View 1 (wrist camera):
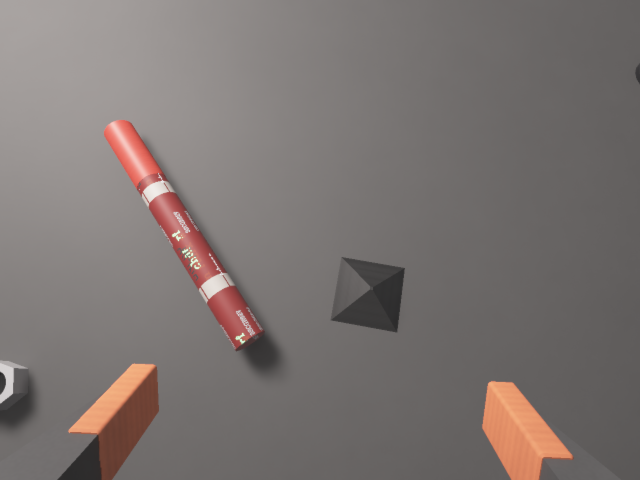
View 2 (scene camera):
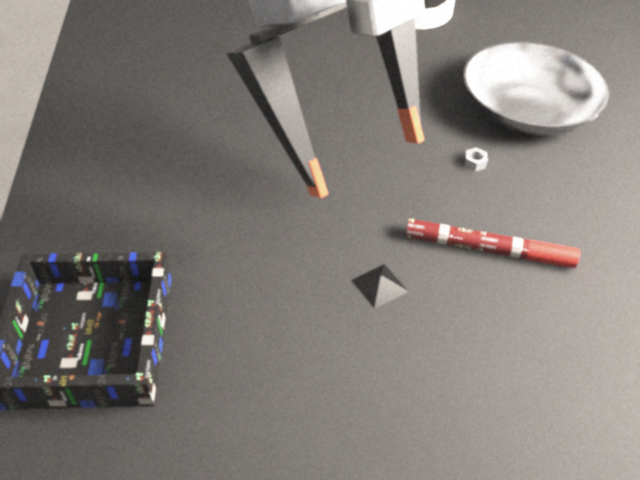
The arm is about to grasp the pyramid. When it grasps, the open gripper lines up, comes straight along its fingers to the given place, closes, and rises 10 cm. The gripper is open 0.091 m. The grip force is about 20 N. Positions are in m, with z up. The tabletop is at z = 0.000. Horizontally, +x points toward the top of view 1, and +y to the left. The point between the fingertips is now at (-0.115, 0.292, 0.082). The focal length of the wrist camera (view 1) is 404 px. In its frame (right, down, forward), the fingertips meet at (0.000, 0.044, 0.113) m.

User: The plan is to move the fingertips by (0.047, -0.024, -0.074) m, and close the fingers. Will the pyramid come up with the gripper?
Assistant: No
